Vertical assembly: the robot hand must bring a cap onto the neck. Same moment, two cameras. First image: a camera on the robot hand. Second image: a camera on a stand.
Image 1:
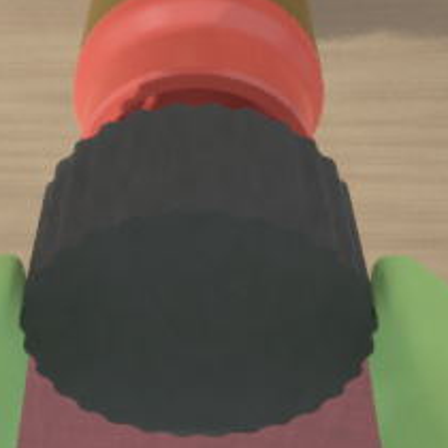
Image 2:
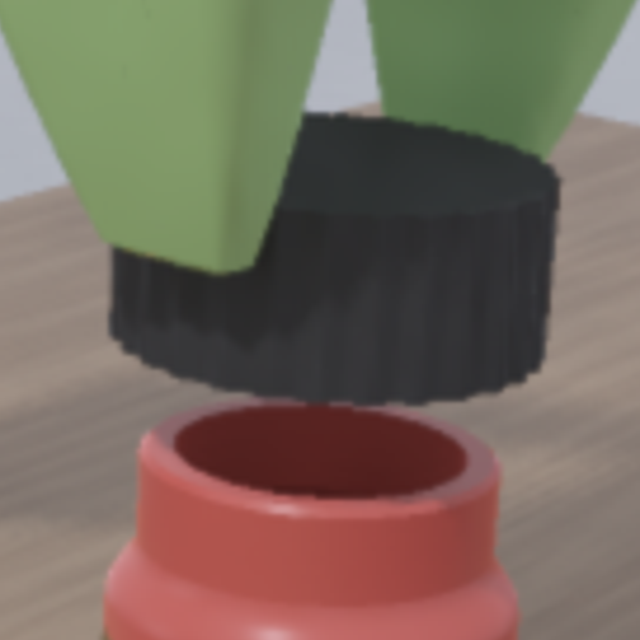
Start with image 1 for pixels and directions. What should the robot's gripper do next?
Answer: It's lined up and straight, so slide it straight on.
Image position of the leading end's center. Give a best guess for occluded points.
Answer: [196, 223]
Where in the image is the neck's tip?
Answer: [197, 166]
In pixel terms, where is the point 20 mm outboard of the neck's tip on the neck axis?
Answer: [196, 280]
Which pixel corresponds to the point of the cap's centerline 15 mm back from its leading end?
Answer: [196, 322]
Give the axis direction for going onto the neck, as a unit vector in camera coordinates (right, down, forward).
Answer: [0.04, -0.55, 0.84]
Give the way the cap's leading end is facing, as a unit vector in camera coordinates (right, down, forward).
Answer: [0.03, -0.55, 0.84]
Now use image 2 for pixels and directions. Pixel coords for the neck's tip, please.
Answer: [321, 449]
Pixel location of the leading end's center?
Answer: [328, 340]
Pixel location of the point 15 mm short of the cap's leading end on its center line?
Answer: [338, 182]
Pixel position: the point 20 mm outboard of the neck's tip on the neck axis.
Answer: [333, 243]
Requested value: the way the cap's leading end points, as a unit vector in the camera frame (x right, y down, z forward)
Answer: [-0.09, 0.92, 0.38]
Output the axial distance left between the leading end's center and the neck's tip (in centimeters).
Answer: 1.08 cm
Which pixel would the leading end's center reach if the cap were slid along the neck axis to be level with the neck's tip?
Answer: [321, 450]
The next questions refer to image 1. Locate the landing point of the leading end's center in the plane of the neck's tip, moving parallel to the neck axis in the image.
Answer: [196, 166]
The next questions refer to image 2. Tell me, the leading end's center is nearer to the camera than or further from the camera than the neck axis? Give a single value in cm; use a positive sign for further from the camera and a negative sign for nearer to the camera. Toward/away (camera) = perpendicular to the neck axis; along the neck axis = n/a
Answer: -0.01
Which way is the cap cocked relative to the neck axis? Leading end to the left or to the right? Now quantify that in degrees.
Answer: 0 deg
